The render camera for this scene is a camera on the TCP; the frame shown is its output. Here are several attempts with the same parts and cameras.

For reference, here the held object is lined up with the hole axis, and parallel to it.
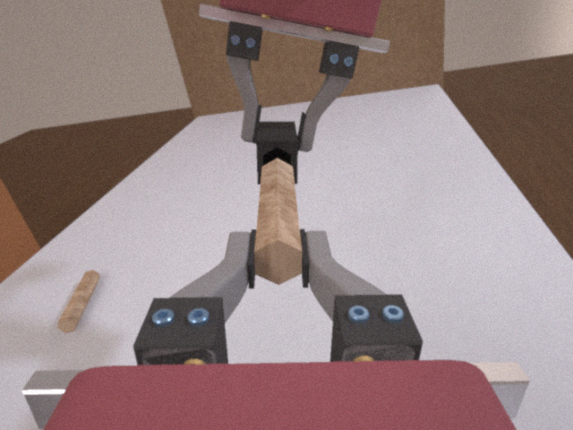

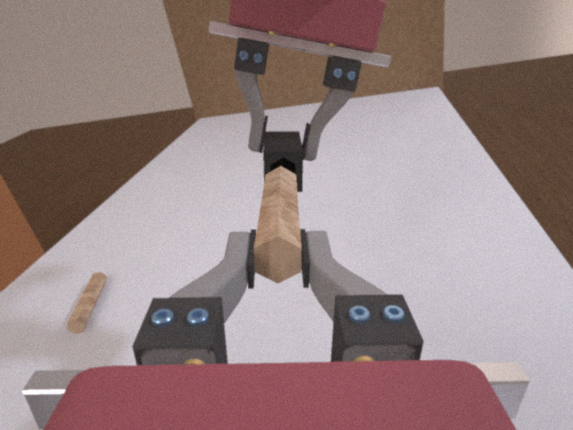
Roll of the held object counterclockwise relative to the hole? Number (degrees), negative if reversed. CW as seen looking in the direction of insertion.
0
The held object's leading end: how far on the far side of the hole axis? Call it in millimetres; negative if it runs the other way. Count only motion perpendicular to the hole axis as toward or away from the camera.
-4.0
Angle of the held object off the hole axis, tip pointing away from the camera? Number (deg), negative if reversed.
4
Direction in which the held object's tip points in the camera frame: [0.00, -0.39, 0.92]

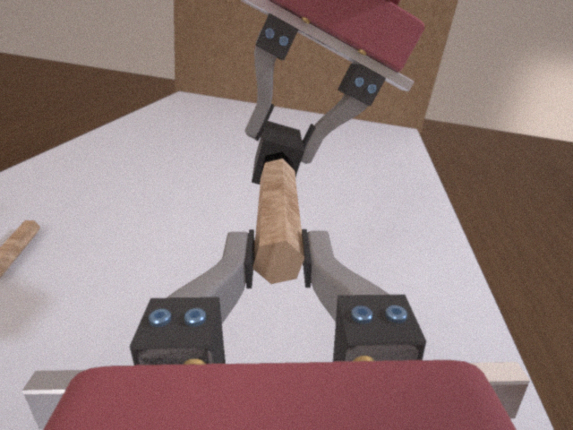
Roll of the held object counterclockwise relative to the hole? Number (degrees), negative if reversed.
0
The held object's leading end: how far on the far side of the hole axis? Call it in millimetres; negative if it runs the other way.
-0.2
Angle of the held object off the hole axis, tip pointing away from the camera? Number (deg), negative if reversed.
0
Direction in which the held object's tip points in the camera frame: [-0.02, -0.45, 0.89]

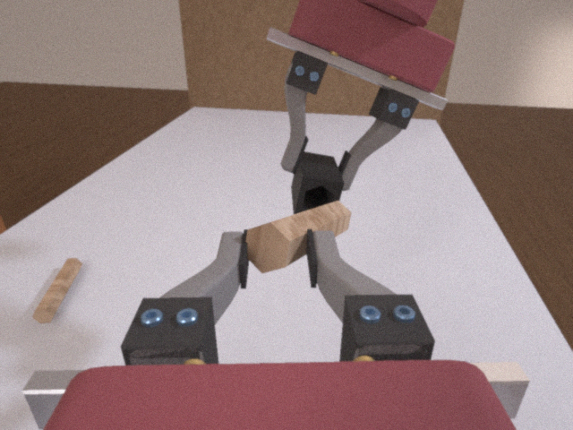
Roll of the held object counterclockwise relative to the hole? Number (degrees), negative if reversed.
4
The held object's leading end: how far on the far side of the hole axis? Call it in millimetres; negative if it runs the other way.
5.0
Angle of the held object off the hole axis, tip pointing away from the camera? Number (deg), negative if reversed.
25
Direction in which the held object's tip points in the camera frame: [0.40, -0.12, 0.91]

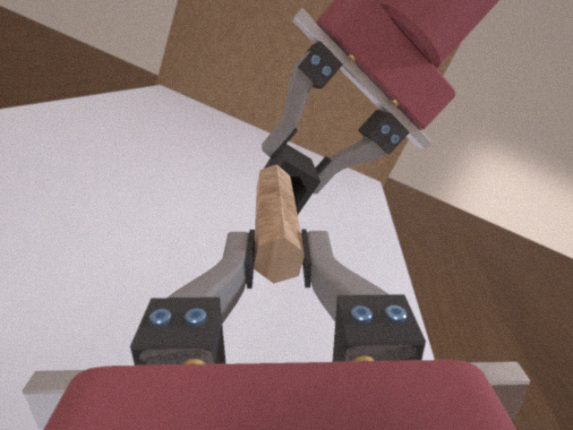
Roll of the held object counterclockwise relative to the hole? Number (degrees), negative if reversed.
20
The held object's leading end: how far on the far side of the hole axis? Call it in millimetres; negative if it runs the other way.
-7.3
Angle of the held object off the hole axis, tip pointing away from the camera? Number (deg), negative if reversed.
0
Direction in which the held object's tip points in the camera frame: [-0.06, -0.41, 0.91]

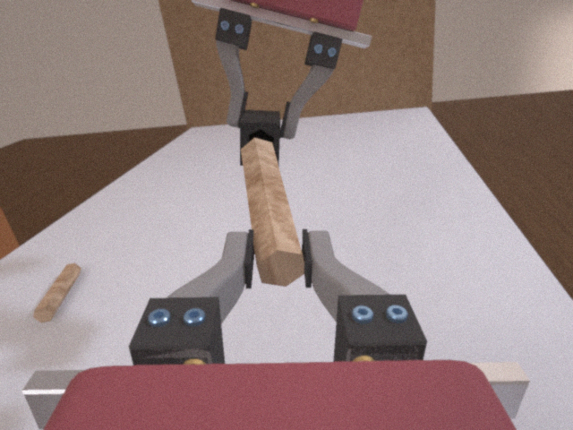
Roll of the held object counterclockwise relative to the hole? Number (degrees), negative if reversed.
13
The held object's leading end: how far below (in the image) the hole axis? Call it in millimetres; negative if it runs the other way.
-3.3
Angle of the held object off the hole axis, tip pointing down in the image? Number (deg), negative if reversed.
-13
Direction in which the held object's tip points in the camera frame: [-0.15, -0.60, 0.79]
